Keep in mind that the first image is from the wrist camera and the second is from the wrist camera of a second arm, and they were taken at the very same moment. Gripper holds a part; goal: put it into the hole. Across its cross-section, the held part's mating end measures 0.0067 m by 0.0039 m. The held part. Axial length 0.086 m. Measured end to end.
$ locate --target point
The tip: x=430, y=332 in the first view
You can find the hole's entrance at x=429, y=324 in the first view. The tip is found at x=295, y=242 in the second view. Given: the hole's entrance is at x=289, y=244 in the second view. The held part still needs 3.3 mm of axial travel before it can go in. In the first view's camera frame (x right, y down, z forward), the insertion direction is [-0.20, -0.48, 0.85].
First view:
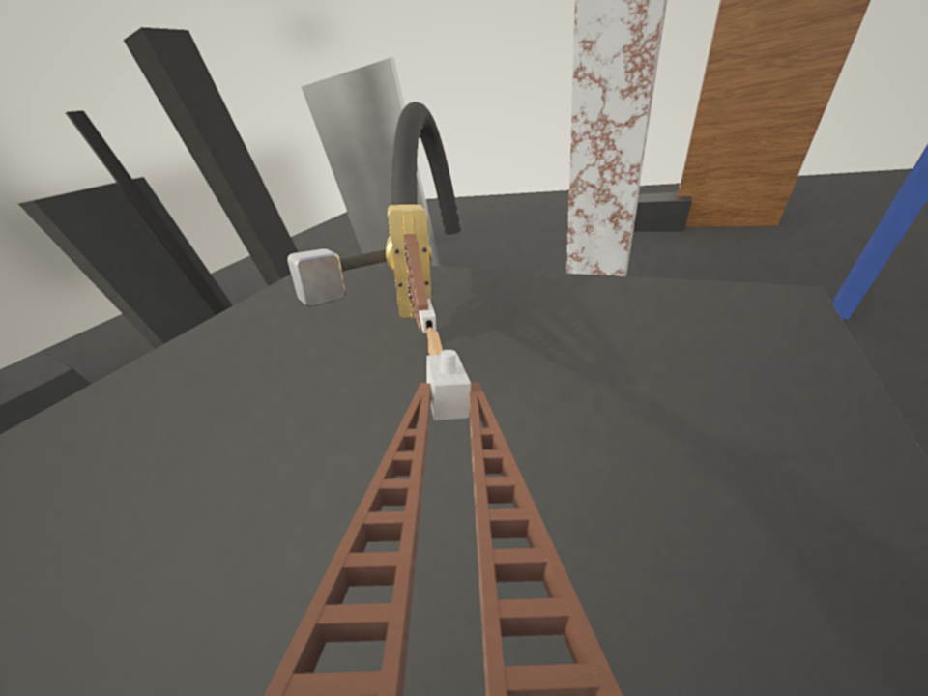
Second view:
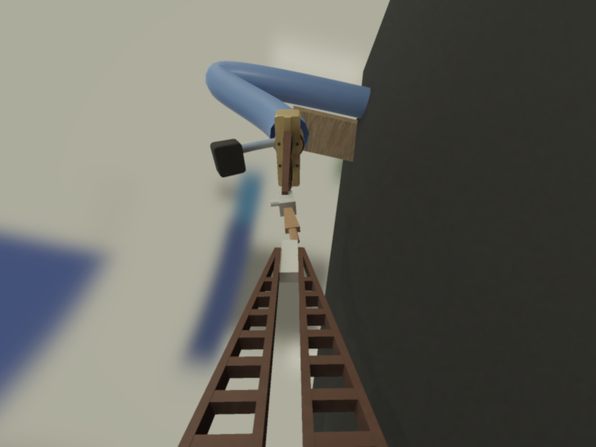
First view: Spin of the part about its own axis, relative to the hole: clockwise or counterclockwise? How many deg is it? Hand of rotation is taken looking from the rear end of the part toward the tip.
clockwise, 4 degrees
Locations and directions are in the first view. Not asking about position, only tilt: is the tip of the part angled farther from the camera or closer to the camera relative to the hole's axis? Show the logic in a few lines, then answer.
If it were straight, the part would be seen about 27° from end-on
It's seen about 20° from end-on
Its rear end leans 27 - 20 = 7° closer to the camera, so its tip points farther from the camera
=> farther
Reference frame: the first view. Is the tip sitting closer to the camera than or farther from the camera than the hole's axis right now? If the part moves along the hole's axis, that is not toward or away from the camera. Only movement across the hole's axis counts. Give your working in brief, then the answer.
The first view: tip at x=430, y=332, hole at x=429, y=324
The second view: tip at x=295, y=242, hole at x=289, y=244
Let g be the gap along the axis, d the offset away from the first view's camera, and s the offset to the right in the first view
s ≈ -0.7 mm
In the first view it looks 4.9 mm out along the axis: 0.43 g + 0.9 d = 4.9
In the second view it looks 2.0 mm out along the axis: 0.58 g - 0.11 d - 0.81 s = 2.0
Solving: g = 3.2 mm, d = 3.9 mm
=> farther
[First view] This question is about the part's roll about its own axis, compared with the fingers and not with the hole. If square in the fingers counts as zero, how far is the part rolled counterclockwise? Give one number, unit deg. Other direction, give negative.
-3
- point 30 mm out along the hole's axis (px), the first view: x=435, y=346
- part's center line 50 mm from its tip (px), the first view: x=440, y=364
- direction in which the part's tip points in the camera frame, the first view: [-0.20, -0.37, 0.91]
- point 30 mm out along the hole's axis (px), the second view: x=290, y=224
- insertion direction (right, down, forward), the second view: [0.02, 0.49, -0.87]
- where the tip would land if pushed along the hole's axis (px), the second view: x=295, y=244
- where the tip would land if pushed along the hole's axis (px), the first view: x=429, y=330
